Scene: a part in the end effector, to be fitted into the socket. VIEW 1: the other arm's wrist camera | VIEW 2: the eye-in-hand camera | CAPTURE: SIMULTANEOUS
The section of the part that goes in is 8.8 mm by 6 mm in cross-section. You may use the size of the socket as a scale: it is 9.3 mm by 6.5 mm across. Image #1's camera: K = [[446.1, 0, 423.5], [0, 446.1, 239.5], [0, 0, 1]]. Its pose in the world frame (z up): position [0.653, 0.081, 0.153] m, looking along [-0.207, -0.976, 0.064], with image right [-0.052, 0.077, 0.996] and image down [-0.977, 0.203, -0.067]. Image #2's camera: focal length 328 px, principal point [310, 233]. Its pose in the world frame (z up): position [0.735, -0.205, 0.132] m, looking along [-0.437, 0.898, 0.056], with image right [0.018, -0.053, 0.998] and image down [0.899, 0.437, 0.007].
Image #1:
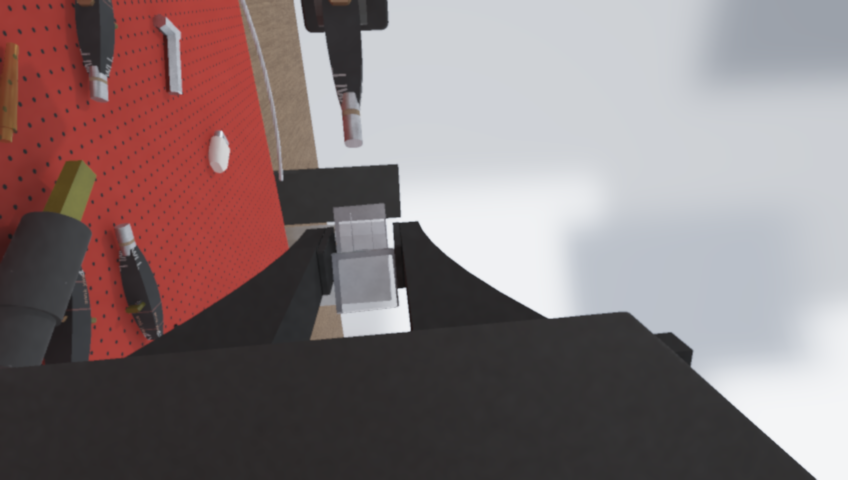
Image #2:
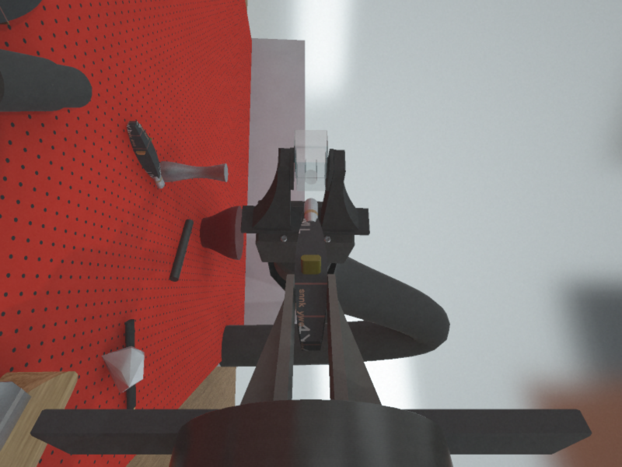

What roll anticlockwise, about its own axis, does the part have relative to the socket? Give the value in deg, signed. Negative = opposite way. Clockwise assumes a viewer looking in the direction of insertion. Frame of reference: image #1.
0
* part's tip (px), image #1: [353, 143]
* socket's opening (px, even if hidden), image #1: [360, 211]
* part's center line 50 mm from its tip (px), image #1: [340, 5]
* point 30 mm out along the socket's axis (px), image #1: [351, 123]
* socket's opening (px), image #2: [310, 177]
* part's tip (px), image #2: [311, 205]
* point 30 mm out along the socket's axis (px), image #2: [310, 214]
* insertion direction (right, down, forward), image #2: [0.00, -0.70, 0.72]
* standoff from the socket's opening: 23 mm
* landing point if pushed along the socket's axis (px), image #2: [311, 177]
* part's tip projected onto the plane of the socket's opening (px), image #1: [360, 211]
